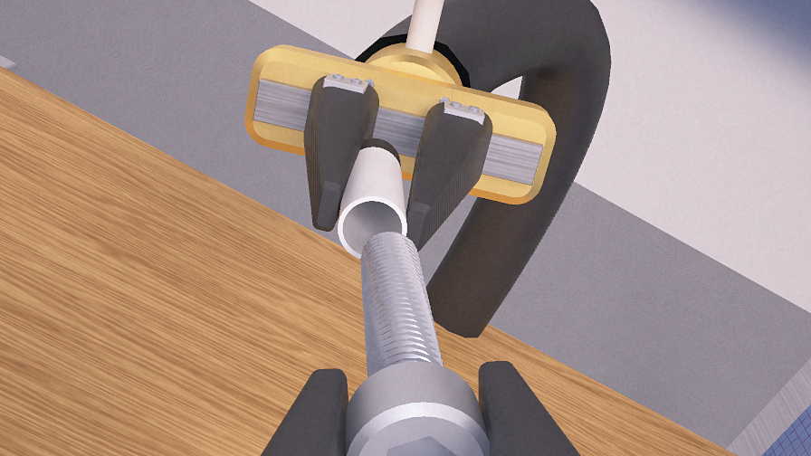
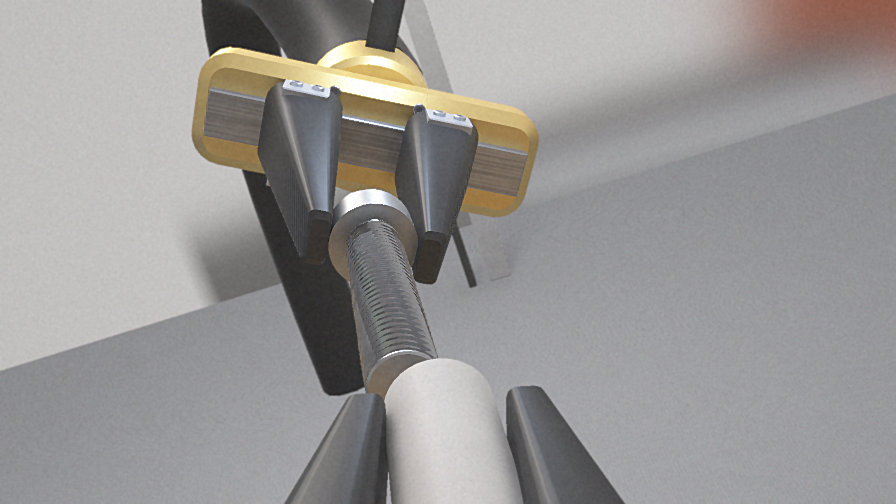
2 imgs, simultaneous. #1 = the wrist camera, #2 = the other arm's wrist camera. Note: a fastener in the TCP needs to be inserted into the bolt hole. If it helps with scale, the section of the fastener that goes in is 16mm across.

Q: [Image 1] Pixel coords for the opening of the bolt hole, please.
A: (372, 229)

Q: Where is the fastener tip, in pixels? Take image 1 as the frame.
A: (389, 257)

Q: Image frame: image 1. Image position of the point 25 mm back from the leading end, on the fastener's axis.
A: (394, 296)

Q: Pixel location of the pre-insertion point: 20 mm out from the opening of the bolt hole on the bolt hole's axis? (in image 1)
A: (372, 255)

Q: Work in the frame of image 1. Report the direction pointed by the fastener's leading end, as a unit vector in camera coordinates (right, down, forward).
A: [-0.08, -0.35, 0.93]

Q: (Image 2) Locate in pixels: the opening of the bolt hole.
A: (438, 407)

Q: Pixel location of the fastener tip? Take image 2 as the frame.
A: (405, 387)

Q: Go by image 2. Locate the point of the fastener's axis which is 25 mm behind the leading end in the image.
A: (392, 330)

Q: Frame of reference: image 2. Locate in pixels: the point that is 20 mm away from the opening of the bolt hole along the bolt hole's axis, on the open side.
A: (428, 356)

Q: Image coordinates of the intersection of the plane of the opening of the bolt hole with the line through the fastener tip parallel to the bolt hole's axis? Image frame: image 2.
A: (410, 422)

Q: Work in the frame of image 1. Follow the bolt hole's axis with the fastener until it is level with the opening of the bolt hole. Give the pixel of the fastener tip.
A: (388, 240)

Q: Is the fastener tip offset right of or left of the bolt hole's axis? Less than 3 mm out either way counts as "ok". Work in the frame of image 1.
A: right

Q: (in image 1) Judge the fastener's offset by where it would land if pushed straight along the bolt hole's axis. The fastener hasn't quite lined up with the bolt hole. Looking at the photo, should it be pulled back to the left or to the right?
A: It should be pulled back to the left.

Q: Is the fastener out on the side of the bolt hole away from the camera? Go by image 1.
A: Yes

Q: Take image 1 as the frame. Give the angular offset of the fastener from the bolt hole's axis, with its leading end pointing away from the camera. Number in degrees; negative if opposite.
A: 0

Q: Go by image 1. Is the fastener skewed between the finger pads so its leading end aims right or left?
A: left

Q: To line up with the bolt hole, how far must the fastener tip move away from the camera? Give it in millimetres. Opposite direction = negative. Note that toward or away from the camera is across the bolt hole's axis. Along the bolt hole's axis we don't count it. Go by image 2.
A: -1.9
